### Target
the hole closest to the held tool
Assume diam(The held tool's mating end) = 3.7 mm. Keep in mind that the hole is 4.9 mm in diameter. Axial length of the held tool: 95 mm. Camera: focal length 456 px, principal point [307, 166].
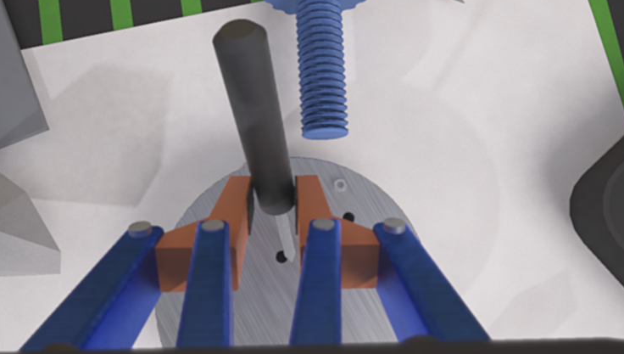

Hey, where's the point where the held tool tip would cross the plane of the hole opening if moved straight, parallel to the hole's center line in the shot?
[291, 259]
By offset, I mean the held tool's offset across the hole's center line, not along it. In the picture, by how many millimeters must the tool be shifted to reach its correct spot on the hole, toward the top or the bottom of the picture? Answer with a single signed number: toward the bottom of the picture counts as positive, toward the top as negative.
-0.9 mm
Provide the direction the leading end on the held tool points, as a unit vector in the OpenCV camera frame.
[0.09, 0.65, 0.75]
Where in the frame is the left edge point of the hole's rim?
[275, 256]
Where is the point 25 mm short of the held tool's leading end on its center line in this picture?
[282, 222]
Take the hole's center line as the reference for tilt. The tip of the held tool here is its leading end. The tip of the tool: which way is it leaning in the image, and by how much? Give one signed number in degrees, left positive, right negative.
-7°
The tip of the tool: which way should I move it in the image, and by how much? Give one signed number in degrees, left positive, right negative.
7°
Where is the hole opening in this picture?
[281, 256]
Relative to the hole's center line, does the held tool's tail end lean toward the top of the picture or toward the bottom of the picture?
up
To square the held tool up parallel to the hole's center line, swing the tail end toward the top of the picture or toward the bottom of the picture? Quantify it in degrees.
33 deg down
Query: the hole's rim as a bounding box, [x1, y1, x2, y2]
[275, 250, 288, 263]
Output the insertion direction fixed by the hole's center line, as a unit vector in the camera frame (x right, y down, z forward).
[-0.04, 0.14, 0.99]
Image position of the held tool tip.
[291, 261]
